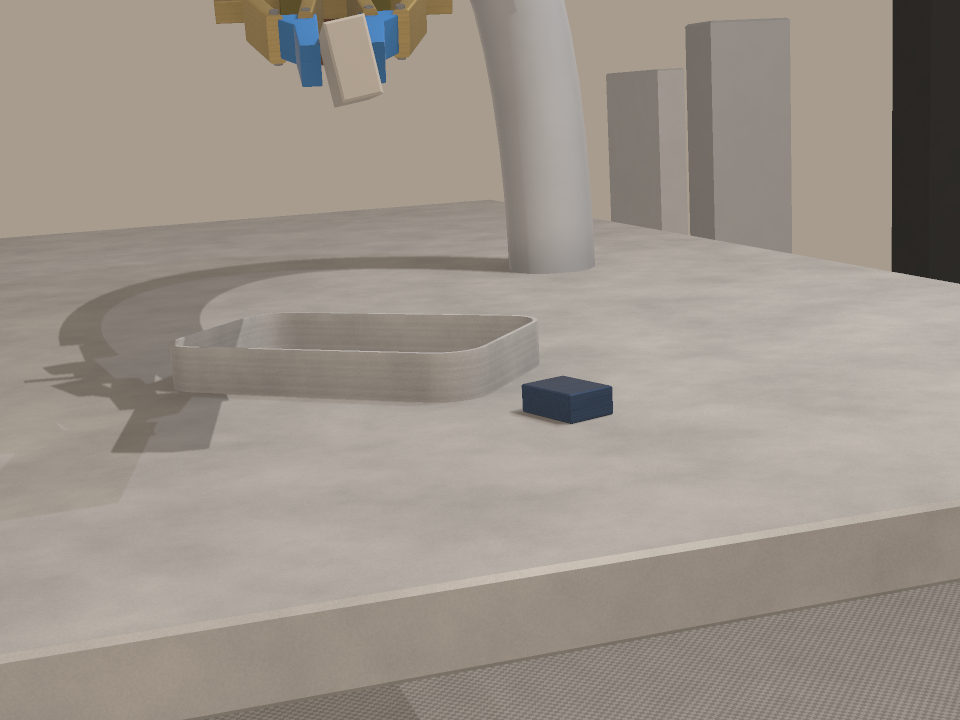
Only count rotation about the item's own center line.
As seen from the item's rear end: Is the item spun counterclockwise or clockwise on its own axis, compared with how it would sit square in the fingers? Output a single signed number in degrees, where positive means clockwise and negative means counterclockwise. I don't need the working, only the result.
10.2
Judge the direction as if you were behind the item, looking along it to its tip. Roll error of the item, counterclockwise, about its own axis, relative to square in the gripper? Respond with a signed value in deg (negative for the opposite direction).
-10.2
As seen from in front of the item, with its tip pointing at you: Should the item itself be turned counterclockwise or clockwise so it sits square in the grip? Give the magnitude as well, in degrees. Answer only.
Clockwise, 10.2°
